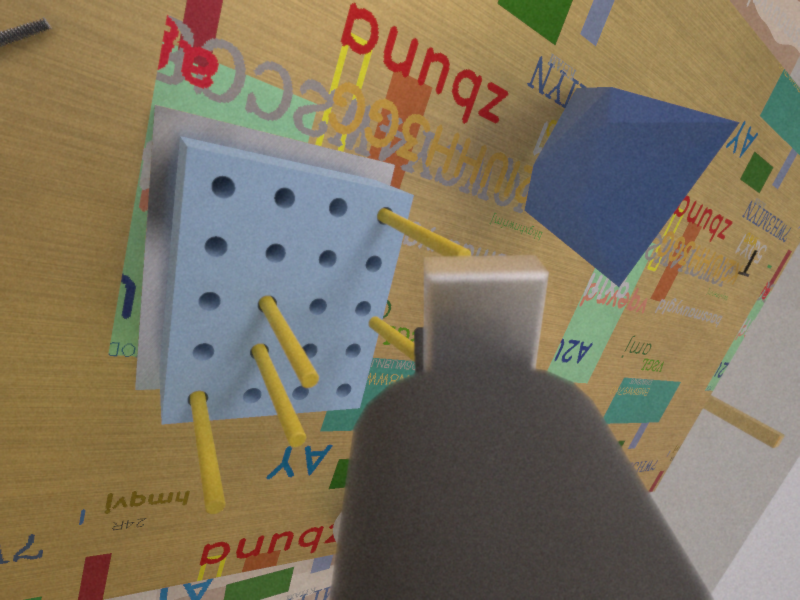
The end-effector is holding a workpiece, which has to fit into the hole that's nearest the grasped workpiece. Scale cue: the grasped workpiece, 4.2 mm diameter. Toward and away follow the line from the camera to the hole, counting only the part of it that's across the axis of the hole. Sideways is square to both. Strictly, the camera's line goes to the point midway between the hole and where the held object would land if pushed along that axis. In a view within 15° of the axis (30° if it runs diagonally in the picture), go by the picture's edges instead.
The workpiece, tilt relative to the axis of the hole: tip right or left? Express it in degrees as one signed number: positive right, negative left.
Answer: -6
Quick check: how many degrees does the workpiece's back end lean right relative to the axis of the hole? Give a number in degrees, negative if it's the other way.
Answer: 6
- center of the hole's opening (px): (363, 308)
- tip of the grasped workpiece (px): (373, 321)
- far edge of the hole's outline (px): (368, 313)
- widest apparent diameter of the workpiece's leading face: 13 px
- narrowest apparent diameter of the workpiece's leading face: 10 px
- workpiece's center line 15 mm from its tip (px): (399, 341)
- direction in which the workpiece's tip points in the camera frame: [-0.57, -0.35, 0.75]
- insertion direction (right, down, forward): [-0.46, -0.38, 0.80]
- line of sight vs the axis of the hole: 34°
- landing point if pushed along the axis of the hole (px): (361, 309)
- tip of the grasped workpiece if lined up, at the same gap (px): (375, 321)
